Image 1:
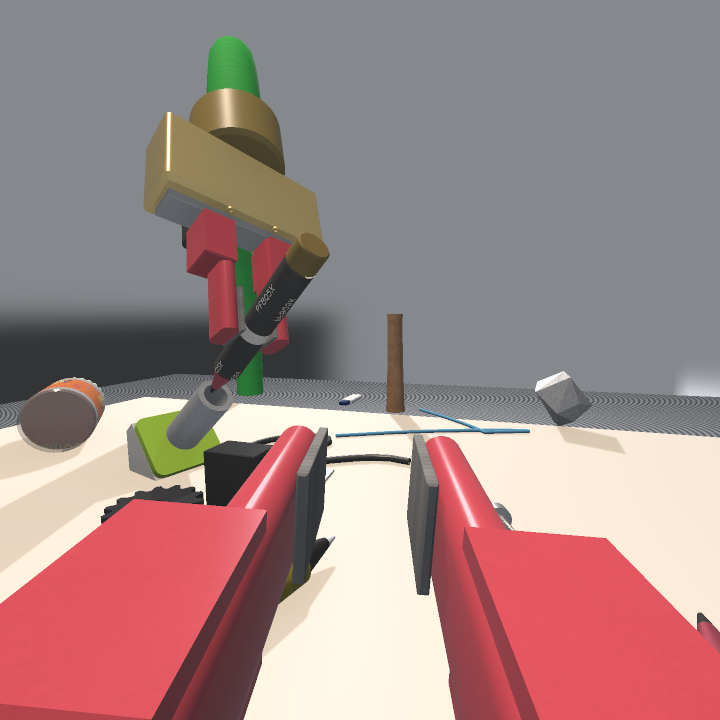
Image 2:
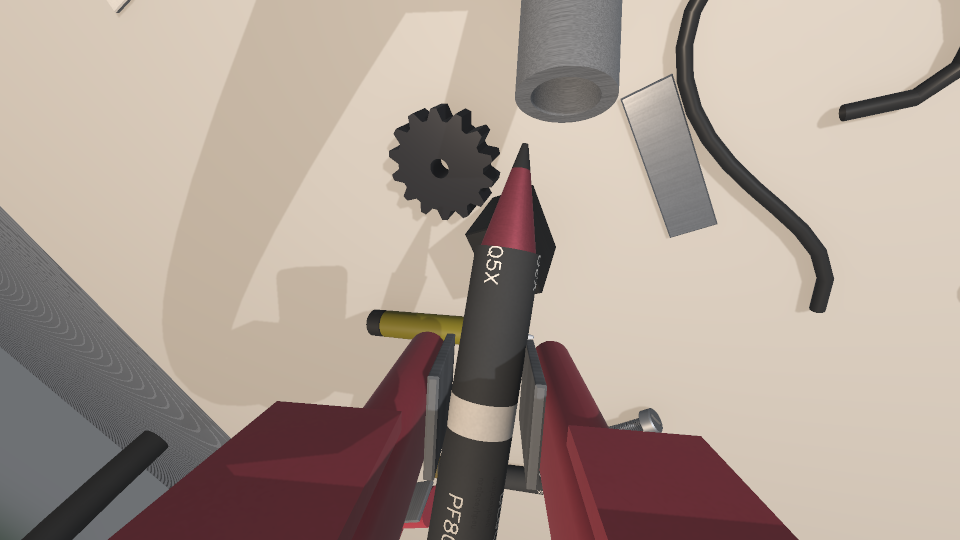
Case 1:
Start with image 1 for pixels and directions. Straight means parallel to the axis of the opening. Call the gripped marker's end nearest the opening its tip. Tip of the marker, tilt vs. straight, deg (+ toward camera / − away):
-6°
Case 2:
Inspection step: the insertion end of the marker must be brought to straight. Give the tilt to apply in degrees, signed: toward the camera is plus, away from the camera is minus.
6°
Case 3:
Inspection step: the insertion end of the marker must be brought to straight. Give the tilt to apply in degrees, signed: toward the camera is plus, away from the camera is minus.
6°
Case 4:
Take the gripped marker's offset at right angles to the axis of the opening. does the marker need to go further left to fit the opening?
no
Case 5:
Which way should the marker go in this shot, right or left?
It should go right.
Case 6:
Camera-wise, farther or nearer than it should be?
Nearer
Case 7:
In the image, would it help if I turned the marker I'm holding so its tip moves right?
No
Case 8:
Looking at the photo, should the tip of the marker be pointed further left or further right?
It should be pointed further left.
